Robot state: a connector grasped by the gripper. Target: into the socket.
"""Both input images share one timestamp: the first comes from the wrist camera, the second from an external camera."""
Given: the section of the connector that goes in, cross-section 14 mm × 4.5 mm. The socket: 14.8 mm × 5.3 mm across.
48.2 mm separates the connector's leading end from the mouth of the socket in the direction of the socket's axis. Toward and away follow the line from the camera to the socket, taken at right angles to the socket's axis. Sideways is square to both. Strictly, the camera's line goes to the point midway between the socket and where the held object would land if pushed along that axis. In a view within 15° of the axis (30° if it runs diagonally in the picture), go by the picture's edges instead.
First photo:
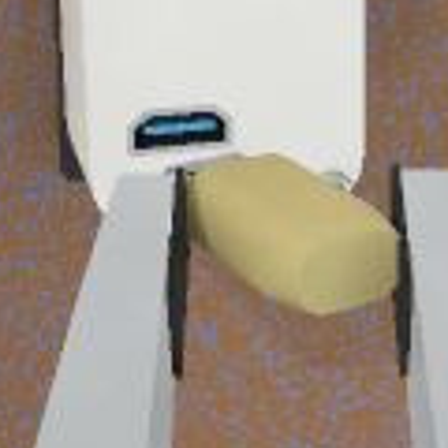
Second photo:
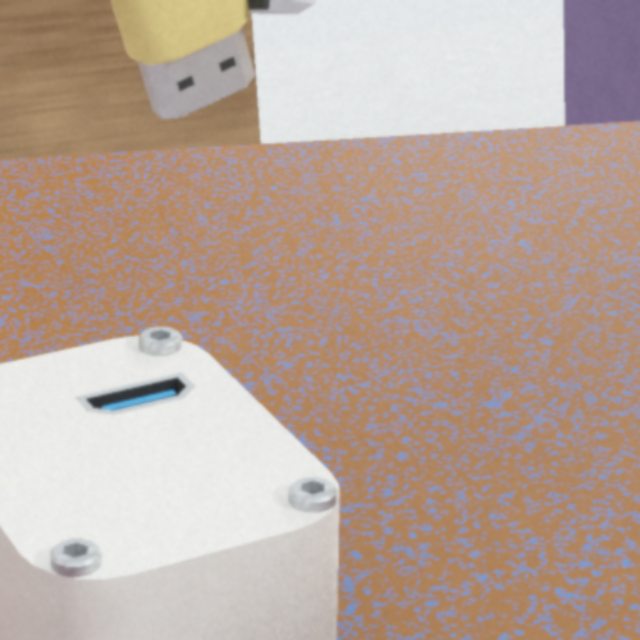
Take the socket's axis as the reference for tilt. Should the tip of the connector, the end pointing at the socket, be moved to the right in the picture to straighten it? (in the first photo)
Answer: Yes

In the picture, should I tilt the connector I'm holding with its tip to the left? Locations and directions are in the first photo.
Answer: No

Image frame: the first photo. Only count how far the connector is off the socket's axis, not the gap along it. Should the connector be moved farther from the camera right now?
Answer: Yes

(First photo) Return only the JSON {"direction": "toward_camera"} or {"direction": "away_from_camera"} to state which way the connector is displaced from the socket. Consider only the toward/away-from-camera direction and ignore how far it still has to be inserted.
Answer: {"direction": "toward_camera"}

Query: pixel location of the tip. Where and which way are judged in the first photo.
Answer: x=202, y=174

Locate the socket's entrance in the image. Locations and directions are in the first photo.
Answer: x=180, y=129

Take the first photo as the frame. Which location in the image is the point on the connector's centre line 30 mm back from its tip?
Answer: x=331, y=257

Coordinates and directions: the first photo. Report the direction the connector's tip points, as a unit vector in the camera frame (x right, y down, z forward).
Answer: [-0.53, -0.18, 0.83]

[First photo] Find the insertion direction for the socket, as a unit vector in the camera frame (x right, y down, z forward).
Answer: [-0.29, -0.21, 0.93]

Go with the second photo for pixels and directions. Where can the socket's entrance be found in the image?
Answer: x=139, y=395

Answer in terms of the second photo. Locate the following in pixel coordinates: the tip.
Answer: x=207, y=97

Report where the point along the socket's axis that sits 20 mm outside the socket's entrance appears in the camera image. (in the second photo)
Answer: x=134, y=270

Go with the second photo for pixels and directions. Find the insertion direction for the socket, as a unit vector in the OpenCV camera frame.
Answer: [-0.01, 0.86, 0.50]

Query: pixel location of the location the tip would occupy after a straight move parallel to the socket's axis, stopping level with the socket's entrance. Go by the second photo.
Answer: x=213, y=420

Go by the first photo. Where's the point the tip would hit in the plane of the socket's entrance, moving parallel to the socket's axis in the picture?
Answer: x=136, y=63

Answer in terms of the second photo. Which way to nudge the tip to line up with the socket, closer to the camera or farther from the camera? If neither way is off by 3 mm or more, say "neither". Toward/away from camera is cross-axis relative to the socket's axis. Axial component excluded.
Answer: farther

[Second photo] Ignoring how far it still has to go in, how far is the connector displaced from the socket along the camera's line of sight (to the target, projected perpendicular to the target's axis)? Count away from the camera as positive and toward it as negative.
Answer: -7.9 mm

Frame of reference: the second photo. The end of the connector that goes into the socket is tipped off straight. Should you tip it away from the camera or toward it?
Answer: toward

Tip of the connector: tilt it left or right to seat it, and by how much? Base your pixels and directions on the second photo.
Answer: Left by 14.0°

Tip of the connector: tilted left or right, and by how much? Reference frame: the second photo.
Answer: Right by 14.0°
